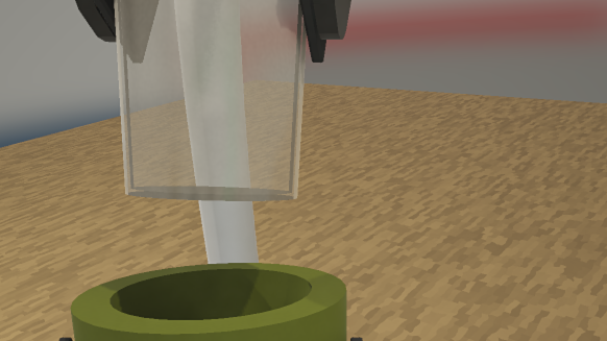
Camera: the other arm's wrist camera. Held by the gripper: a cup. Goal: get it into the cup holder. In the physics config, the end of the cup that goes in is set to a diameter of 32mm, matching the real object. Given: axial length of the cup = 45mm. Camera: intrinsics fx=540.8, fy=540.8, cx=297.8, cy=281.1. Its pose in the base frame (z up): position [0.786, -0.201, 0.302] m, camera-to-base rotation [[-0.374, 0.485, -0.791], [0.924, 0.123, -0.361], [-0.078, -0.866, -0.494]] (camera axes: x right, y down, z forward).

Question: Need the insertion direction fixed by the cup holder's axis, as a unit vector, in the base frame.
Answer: [0.27, 0.06, -0.96]

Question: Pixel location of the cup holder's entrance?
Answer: (213, 290)

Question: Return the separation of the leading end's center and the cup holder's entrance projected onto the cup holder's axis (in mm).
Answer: 18 mm

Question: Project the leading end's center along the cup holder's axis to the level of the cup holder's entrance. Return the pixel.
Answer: (219, 286)

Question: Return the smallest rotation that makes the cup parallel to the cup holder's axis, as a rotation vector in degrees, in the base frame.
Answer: [3, 3, 1]

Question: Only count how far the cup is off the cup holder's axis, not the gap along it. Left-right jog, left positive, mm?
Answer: 1 mm

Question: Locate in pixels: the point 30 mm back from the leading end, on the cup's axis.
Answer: (213, 25)

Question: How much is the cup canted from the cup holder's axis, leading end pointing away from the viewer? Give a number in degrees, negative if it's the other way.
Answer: -1

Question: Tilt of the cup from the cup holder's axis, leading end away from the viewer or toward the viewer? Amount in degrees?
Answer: toward, 1 degree

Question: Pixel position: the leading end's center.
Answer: (213, 195)

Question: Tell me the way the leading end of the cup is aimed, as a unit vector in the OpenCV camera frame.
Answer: [-0.03, 0.98, 0.21]

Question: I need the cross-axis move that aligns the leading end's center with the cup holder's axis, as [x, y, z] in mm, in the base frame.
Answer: [2.8, 0.4, 0.8]

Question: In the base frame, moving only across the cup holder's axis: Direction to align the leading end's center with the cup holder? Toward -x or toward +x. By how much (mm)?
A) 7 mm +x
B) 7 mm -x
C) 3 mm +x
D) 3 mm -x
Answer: C
